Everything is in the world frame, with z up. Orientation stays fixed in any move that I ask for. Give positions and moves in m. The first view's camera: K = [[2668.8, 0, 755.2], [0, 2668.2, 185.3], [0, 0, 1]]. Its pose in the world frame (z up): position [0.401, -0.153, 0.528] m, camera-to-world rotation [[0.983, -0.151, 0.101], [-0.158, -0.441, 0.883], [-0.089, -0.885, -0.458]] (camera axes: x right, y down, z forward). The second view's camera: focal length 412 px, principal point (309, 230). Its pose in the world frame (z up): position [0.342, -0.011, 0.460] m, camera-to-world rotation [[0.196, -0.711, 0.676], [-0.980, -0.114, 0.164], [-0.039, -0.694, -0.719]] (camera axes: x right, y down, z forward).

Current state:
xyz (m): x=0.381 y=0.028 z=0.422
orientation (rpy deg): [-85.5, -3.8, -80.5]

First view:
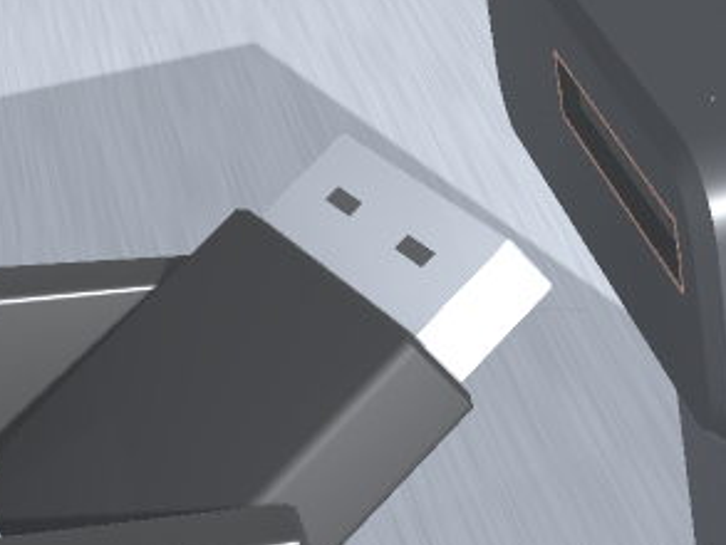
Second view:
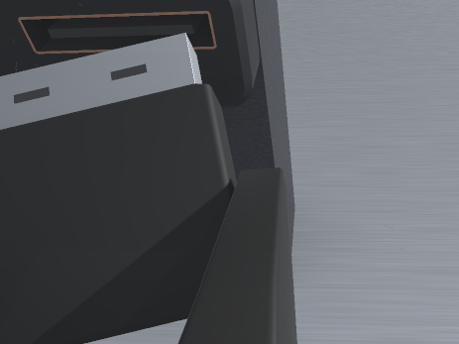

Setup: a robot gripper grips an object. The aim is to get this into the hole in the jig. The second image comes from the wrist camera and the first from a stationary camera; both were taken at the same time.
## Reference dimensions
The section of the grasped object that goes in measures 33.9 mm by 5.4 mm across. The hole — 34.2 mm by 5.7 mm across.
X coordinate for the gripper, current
0.381
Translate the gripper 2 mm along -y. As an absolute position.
x=0.381 y=0.026 z=0.422
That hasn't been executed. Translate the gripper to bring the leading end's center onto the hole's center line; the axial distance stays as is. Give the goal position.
x=0.381 y=0.028 z=0.422
